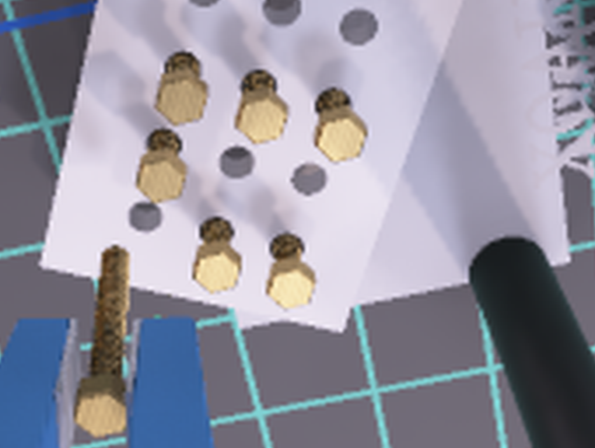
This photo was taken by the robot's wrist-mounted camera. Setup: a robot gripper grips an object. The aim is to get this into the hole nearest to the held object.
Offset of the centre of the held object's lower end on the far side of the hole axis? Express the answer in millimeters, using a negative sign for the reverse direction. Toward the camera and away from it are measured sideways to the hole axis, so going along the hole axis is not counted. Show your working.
Tip at (115, 256), hole at (145, 216)
Gap along the axis ≈ 15.7 mm
Pushed straight in, it lands at (123, 204)
Its miss has a component of 9.8 px towards the camera
Scale that way ≈ 6.14 px/mm
Offset = 9.8 / 6.14 = 1.6 mm
=> -1.6
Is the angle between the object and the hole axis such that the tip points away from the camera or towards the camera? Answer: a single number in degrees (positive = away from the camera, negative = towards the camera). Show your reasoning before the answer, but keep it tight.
If it were straight, the object would be seen about 29° from end-on
It's seen about 34° from end-on
Its rear end leans 34 - 29 = 5° away from the camera, so its tip points towards the camera
=> -5
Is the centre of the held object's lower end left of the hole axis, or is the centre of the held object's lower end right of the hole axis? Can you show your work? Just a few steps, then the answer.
Tip at (115, 256), hole at (145, 216)
Gap along the axis ≈ 15.7 mm
Pushed straight in, it lands at (123, 204)
Its miss has a component of 23.4 px left
Scale that way ≈ 6.91 px/mm
Offset = 23.4 / 6.91 = 3.4 mm
=> Left
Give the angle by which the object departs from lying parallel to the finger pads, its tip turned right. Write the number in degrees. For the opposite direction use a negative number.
-1
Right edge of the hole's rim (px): (162, 218)
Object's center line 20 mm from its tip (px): (107, 350)
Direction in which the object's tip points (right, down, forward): [-0.02, -0.55, 0.83]
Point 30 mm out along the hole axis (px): (133, 327)
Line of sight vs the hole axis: 27 deg
